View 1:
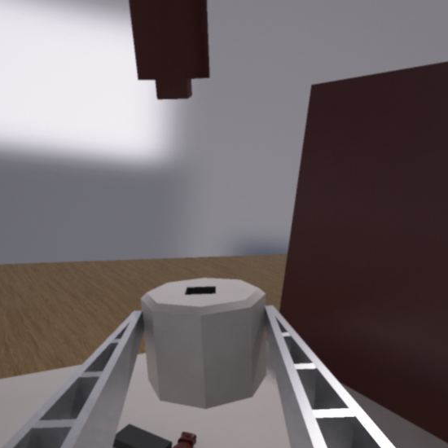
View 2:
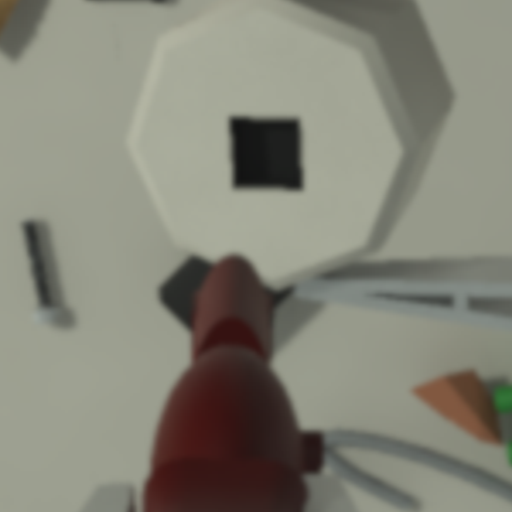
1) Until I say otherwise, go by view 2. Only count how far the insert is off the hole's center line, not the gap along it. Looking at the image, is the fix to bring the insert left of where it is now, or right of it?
The fix is to bring it left.
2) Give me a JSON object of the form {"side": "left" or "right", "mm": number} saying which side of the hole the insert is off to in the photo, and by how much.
{"side": "right", "mm": 12.8}
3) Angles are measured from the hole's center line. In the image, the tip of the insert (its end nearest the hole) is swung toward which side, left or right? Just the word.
left
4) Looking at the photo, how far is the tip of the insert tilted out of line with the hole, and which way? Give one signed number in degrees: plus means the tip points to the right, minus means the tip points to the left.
-15°
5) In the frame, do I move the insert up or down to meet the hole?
up
